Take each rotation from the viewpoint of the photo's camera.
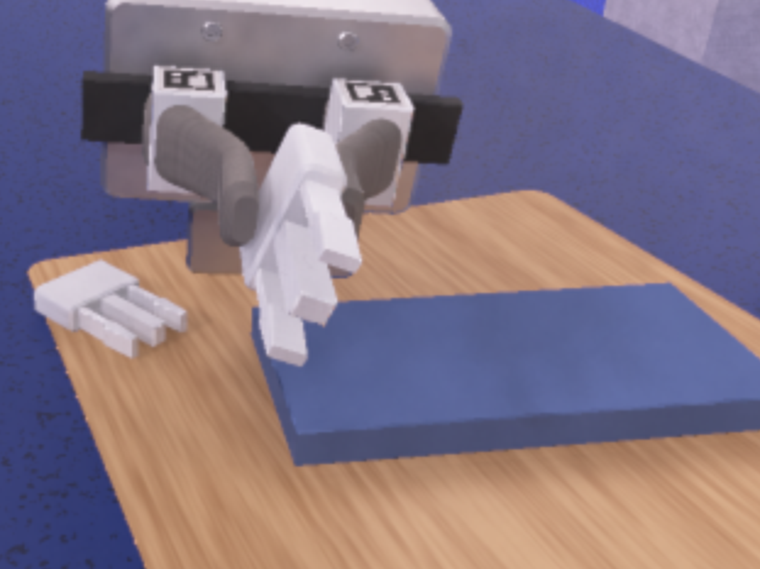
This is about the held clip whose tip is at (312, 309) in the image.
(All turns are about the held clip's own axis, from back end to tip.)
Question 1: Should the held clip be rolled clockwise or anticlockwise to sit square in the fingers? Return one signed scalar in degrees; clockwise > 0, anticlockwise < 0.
-17
